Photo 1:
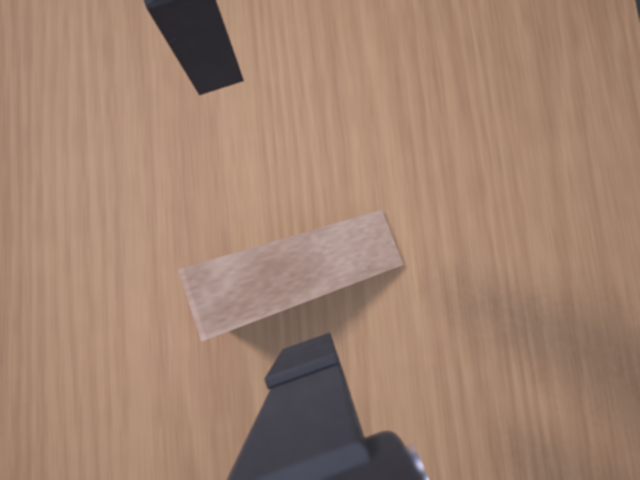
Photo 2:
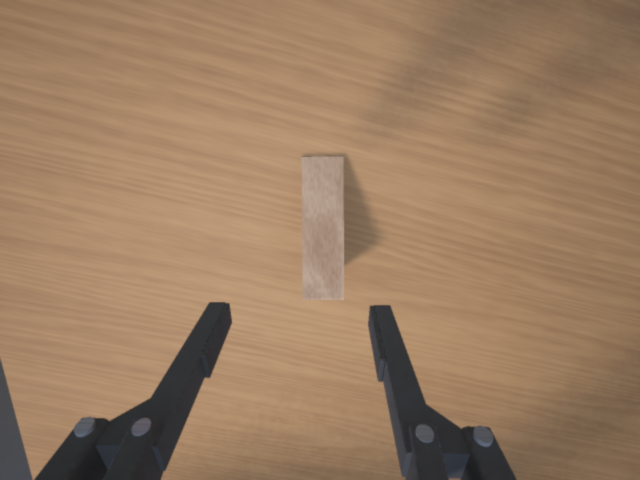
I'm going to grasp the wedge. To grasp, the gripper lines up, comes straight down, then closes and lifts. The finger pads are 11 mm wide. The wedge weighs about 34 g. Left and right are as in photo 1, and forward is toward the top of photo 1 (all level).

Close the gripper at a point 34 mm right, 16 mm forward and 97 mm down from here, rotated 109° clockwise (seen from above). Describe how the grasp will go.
A finger catches its edge, and pushes it aside.
